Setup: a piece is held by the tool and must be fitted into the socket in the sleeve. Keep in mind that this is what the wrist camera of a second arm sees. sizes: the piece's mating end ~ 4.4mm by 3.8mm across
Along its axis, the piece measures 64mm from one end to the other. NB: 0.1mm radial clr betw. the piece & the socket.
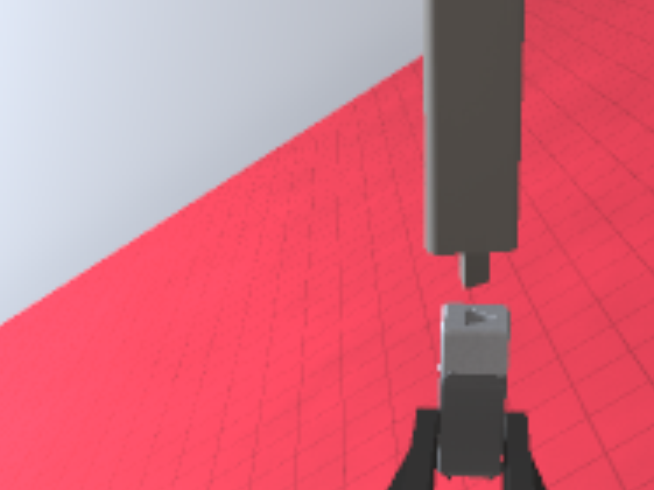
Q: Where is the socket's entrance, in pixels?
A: x=476, y=317

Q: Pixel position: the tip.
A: x=471, y=283

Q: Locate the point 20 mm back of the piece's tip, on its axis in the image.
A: x=472, y=140

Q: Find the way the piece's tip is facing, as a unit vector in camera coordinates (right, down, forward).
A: [-0.01, 0.90, 0.43]

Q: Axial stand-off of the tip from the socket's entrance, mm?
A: 1 mm

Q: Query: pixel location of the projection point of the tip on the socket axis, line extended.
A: x=476, y=309

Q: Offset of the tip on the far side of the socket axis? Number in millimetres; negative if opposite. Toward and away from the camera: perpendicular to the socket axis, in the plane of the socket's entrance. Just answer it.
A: 8

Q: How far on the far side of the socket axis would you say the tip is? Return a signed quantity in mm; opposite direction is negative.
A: 8

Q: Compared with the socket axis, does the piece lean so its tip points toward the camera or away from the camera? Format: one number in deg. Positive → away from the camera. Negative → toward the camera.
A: -2

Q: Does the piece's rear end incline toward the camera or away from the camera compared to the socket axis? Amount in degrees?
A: 2° away

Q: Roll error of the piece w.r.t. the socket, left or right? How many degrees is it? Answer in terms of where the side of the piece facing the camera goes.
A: Can't tell exactly from this view: somewhere between 15° left and 35° right. A closer look or another angle would help.
